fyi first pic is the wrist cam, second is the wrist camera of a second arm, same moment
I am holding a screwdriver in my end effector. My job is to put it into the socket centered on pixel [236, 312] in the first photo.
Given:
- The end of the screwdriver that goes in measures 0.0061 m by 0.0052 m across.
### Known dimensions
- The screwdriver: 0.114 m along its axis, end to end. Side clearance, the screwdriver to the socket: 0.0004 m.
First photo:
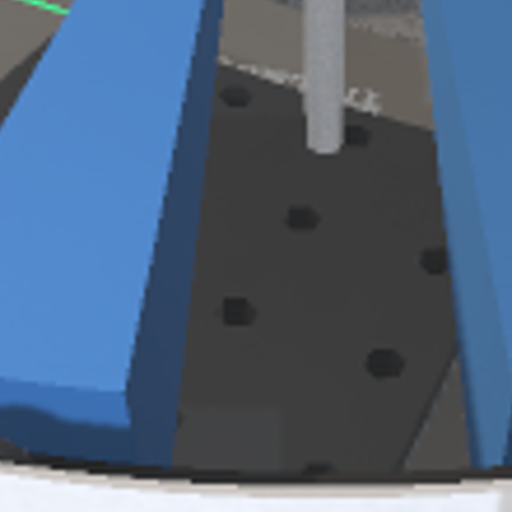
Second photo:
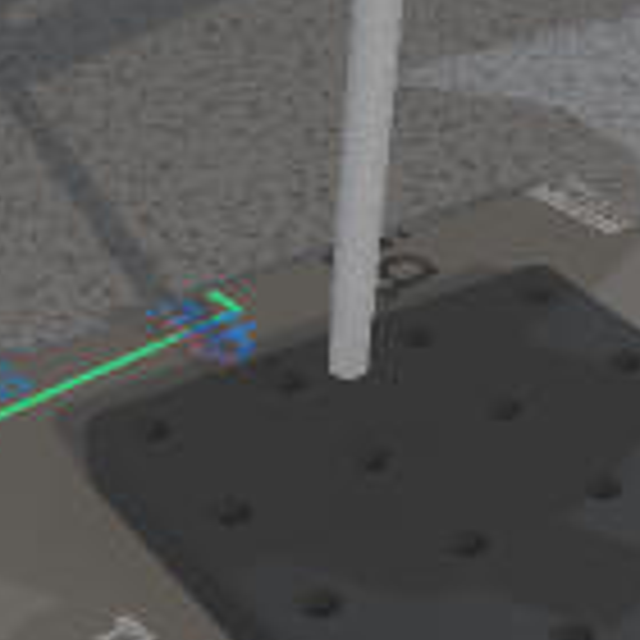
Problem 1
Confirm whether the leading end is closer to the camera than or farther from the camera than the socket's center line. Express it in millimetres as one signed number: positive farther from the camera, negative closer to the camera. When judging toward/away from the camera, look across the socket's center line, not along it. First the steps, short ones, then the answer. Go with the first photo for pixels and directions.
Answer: The first photo: leading end at [324, 144], socket at [236, 312]
The second photo: leading end at [347, 368], socket at [503, 407]
Let g be the gap along the axis, d the offset away from the first photo's camera, and s the offset to the right in the first photo
s ≈ 10.8 mm
In the first photo it looks 31.1 mm out along the axis: 0.6 g + 0.8 d - 0.03 s = 31.1
In the second photo it looks 3.8 mm out along the axis: 0.83 g - 0.49 d + 0.28 s = 3.8
Solving: g = 16.7 mm, d = 26.7 mm
Answer: +26.7

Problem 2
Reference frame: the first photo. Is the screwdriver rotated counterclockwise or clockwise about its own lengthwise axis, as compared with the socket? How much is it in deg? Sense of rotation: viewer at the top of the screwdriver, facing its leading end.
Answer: Hard to tell from this view: somewhere between 16° clockwise and 24° counterclockwise. A closer look or another angle would help.

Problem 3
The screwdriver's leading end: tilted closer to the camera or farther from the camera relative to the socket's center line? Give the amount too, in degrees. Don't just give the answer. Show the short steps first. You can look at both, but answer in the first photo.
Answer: Leading end at [324, 144]
20 mm back along its center line: [324, 57]
If it were straight, that would be at [335, 61]
The difference has a component of 2.9 px farther from the camera
At about 3.89 px/mm, that's 2.9 / 3.89 = 0.7 mm
Its top leans asin(0.7 / 20) = 2° that way, so its leading end points closer to the camera
Answer: Closer, 2°

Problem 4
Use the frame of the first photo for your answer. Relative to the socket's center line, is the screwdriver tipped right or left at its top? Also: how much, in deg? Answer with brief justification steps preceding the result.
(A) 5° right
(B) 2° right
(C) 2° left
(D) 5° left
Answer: Leading end at [324, 144]
20 mm back along its center line: [324, 57]
If it were straight, that would be at [335, 61]
The difference has a component of 11.1 px left
At about 6.4 px/mm, that's 11.1 / 6.4 = 1.7 mm
Its top leans asin(1.7 / 20) = 5° that way, so its leading end points right
Answer: D

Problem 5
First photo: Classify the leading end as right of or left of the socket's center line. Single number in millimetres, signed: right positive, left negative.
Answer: +10.8

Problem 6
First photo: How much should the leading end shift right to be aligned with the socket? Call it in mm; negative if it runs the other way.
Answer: -10.8
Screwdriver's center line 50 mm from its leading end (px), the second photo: [373, 49]
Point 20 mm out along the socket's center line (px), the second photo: [513, 296]
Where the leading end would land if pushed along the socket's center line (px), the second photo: [345, 462]
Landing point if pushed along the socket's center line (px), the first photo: [316, 206]

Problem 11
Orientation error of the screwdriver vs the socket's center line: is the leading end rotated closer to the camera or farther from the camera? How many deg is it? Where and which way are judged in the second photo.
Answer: Farther, 5°
